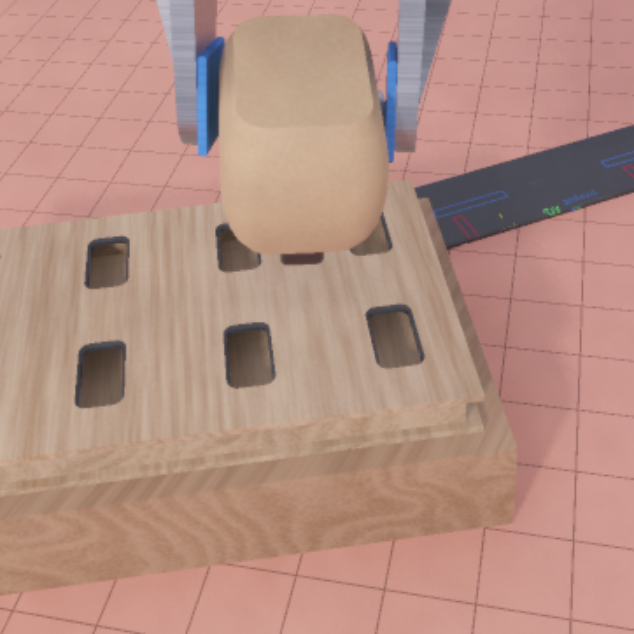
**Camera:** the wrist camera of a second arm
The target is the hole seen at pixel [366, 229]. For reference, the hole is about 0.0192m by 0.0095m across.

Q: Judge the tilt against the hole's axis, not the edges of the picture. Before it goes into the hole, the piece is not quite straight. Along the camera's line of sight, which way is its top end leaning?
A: Toward the camera

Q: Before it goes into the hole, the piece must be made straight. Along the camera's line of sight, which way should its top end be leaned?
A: Away from the camera

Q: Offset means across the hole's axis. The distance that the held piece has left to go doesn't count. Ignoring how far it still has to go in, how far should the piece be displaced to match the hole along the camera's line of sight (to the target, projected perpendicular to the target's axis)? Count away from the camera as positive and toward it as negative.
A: +68 mm

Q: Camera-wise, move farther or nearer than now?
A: Farther

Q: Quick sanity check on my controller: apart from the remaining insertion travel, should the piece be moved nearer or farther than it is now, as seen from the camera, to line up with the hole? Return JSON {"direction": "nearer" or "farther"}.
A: {"direction": "farther"}

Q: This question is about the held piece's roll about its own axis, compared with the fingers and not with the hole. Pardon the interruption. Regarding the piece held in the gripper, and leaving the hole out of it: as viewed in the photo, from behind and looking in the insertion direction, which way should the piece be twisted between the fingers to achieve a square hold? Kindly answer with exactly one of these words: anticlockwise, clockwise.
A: clockwise

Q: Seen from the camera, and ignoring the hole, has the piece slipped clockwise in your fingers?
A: No

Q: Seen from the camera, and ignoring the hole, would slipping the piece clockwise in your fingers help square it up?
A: Yes

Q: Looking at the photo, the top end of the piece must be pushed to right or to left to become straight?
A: left

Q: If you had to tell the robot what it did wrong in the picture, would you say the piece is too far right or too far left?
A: I'd say it's too far left.
